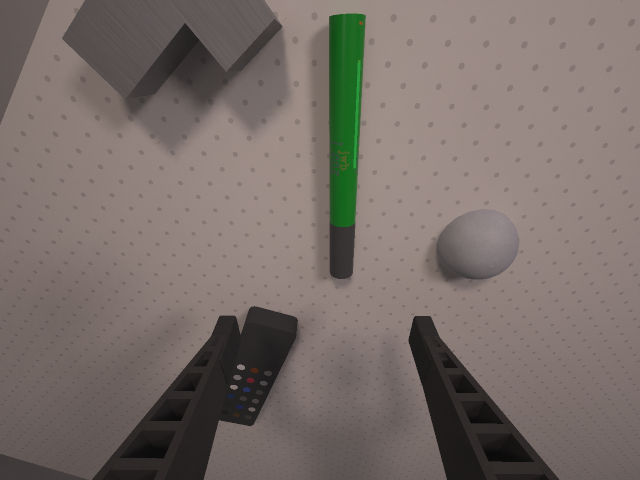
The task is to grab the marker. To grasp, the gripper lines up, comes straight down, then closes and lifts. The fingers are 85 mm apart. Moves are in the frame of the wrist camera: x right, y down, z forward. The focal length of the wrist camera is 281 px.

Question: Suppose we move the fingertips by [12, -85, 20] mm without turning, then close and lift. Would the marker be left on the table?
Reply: No

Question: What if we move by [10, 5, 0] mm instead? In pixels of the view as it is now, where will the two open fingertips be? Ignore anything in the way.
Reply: [259, 337] and [431, 337]

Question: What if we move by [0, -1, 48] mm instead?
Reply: [260, 304] and [387, 304]

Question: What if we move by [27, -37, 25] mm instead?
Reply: [298, 252] and [443, 251]

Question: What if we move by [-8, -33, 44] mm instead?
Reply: [247, 256] and [377, 255]

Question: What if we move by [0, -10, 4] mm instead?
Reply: [241, 305] and [407, 305]

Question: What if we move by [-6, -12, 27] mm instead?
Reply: [242, 293] and [386, 293]

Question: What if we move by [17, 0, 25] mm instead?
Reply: [279, 314] and [425, 314]
